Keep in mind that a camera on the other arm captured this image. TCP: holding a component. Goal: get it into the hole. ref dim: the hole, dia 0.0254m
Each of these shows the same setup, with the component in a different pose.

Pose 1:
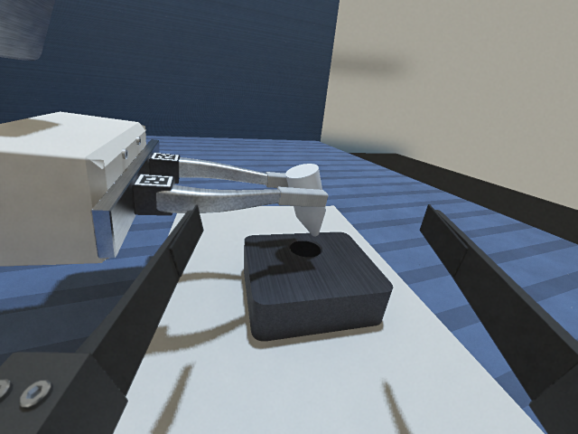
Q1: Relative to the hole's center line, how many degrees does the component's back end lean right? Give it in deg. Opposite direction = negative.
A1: -17
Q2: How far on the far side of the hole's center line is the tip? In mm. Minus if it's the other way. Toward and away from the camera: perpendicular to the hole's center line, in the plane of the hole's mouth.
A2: 3.6
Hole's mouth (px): (305, 247)

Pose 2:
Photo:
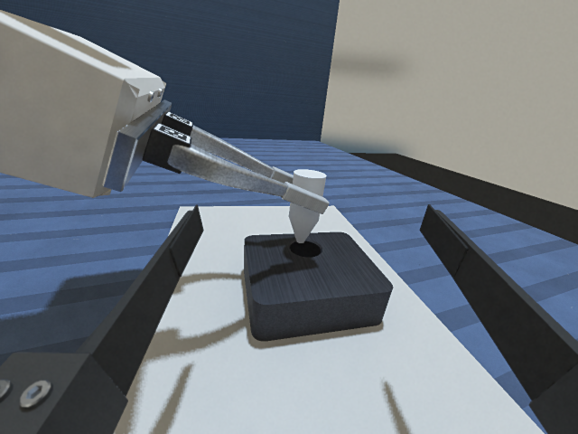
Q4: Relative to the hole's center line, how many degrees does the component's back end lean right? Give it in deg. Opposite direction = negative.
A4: 1
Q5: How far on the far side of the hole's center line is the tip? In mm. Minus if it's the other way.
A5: -1.9
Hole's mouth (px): (305, 247)

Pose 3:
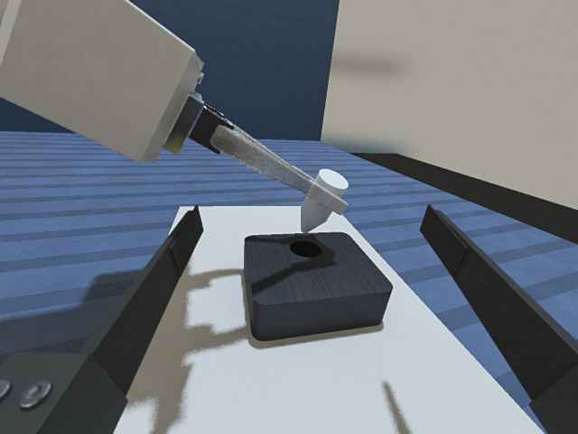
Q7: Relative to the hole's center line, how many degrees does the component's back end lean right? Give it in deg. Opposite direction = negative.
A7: 17
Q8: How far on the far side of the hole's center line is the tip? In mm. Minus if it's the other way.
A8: 14.1
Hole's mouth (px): (305, 247)

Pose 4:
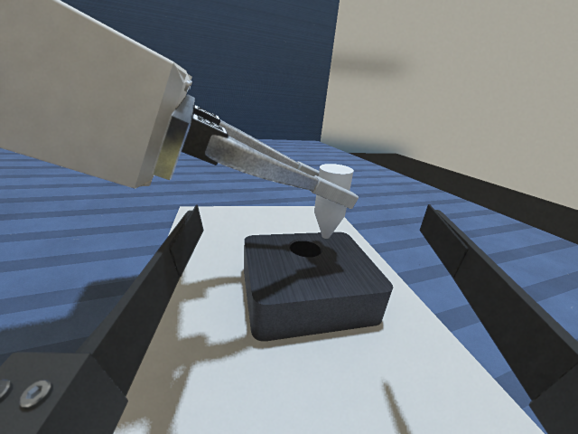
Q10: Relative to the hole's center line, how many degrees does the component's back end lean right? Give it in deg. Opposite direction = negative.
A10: -1
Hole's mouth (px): (305, 247)

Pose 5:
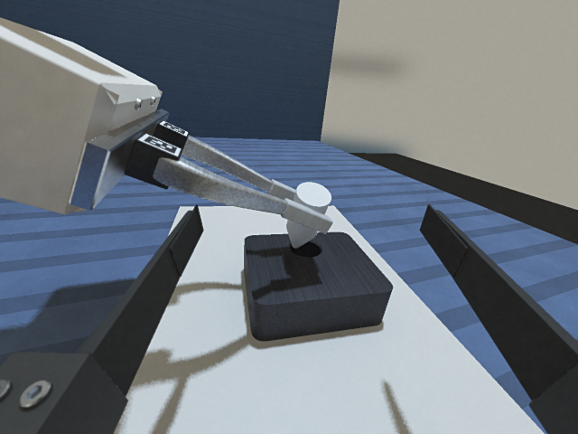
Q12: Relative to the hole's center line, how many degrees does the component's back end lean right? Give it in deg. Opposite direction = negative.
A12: 9
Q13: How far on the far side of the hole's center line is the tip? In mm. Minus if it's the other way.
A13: -3.3
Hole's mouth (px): (305, 247)

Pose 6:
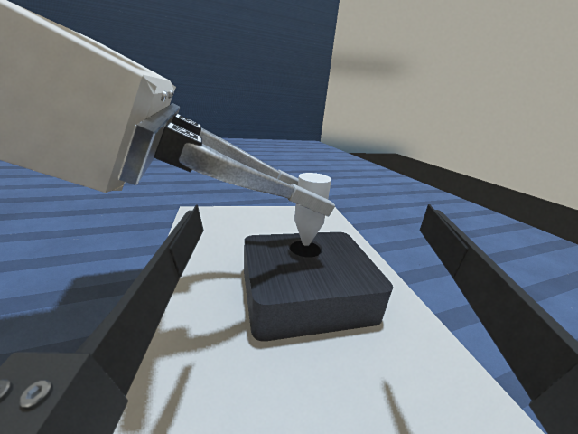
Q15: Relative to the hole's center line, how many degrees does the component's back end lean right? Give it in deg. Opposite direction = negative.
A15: 0
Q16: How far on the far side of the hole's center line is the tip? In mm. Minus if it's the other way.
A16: 0.0
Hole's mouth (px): (305, 247)

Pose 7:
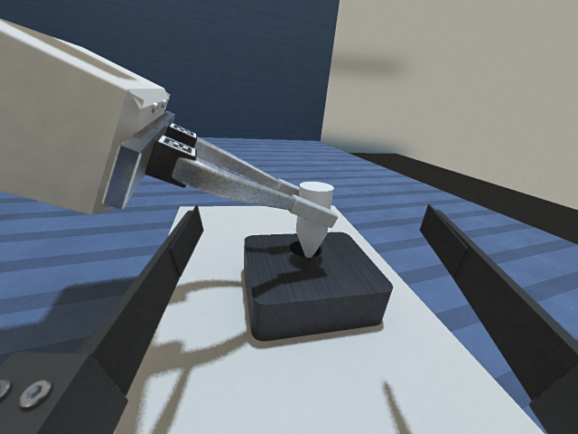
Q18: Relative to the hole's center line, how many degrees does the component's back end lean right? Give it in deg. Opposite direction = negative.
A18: -1
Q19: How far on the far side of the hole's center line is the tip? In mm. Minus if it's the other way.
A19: -11.8
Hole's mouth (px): (305, 247)

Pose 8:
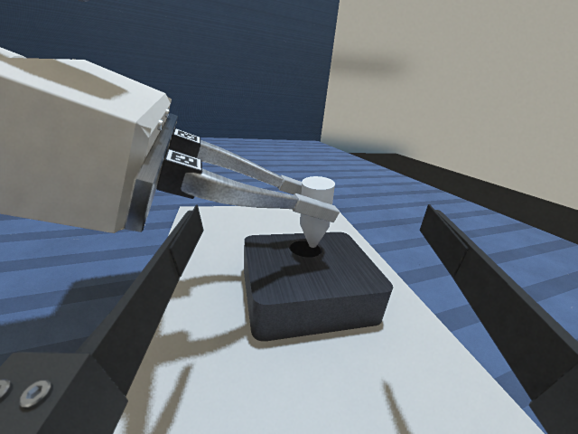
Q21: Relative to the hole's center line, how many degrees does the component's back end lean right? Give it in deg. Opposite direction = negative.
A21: -3
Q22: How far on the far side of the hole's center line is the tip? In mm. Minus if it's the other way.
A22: 2.6
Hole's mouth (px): (305, 247)
